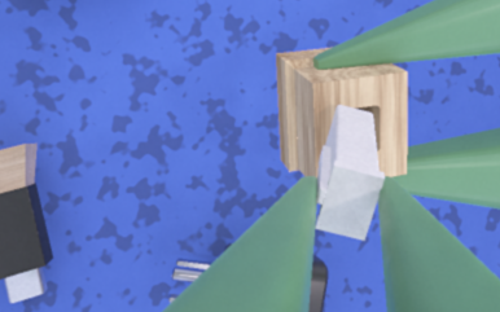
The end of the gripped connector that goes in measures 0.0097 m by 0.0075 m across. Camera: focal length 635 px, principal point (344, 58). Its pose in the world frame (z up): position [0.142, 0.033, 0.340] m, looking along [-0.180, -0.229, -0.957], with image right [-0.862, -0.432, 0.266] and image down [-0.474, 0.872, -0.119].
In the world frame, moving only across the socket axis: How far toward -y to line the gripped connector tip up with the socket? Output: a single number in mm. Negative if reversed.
0.8
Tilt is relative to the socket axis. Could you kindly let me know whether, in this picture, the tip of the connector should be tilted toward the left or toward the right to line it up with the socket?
The tip should be tilted toward the left.
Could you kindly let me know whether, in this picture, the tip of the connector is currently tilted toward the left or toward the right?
The tip is tilted toward the right.
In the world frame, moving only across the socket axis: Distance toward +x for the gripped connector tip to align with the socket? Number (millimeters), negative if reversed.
-5.0
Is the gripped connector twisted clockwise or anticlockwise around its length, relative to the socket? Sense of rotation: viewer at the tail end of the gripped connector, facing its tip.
clockwise
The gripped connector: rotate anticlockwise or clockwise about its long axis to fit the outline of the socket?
anticlockwise
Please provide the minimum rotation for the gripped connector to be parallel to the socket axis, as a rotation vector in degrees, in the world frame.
[13, -16, 8]
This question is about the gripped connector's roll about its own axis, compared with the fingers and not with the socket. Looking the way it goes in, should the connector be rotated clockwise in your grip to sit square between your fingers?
No
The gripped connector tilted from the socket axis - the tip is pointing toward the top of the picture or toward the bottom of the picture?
up
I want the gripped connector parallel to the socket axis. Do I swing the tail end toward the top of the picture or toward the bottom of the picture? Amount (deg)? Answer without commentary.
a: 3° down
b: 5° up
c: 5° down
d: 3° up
d
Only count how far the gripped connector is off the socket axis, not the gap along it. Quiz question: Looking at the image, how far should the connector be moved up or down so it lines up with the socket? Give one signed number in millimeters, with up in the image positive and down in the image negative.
-2.3 mm
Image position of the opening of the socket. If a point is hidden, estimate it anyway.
(362, 131)
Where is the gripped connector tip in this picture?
(349, 130)
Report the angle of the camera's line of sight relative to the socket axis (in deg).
30°
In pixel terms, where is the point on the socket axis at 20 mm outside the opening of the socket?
(405, 167)
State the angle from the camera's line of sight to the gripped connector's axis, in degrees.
23°
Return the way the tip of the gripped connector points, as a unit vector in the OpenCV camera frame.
[0.00, -0.28, 0.96]
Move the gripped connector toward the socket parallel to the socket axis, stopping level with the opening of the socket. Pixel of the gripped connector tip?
(341, 123)
